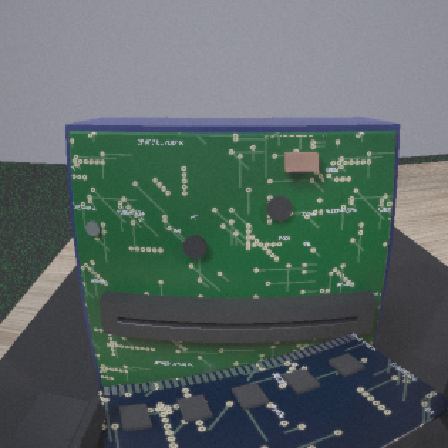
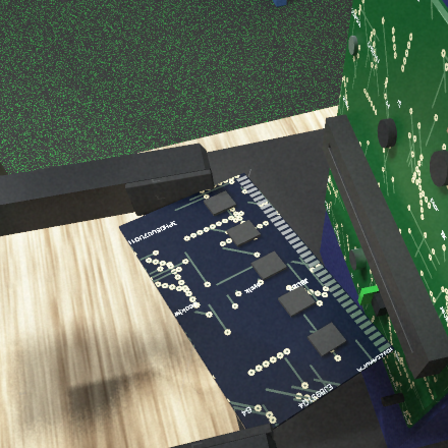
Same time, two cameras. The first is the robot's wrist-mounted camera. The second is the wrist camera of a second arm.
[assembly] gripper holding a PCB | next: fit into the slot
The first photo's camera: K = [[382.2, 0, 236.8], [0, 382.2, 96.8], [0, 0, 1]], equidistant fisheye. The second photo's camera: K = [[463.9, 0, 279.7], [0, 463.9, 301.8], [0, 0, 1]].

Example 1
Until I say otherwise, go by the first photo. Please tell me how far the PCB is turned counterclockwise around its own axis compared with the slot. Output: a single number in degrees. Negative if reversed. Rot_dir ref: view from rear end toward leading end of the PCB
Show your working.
Across its leading end, its midline runs from (105, 388) to (347, 335)
Matched to the slot, that would run from (104, 386) to (347, 337)
So it's rolled about 1° counterclockwise
Answer: 1

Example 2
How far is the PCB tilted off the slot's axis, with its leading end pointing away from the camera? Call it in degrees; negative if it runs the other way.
4

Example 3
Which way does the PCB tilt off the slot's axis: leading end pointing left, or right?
Left

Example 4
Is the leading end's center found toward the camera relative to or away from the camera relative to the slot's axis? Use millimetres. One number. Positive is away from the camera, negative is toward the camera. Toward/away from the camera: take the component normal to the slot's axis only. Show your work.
The first photo: leading end at (237, 368), slot at (237, 326)
The second photo: leading end at (311, 252), slot at (365, 234)
Let g be the gap along the axis, d the offset away from the first photo's camera, and s the offset to the right in the first photo
s ≈ -0.1 mm
In the first photo it looks 12.5 mm out along the axis: 0.57 g + 0.82 d = 12.5
In the second photo it looks 16.6 mm out along the axis: 0.95 g + 0.27 d - 0.18 s = 16.6
Solving: g = 16.4 mm, d = 3.9 mm
Answer: 3.9
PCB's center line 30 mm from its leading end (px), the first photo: (285, 437)
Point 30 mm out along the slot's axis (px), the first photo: (238, 391)
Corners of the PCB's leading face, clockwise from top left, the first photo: (104, 386), (347, 333), (347, 337), (105, 390)
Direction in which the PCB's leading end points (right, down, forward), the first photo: [-0.34, 0.05, 0.94]
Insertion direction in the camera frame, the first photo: [0.00, -0.01, 1.00]
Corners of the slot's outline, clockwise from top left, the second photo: (329, 145), (412, 345), (410, 348), (329, 150)
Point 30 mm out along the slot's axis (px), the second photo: (267, 254)
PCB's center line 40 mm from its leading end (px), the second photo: (192, 314)
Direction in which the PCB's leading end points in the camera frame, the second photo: [0.83, -0.46, 0.33]
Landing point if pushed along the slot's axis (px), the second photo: (363, 242)
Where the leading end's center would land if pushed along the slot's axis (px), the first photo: (237, 335)
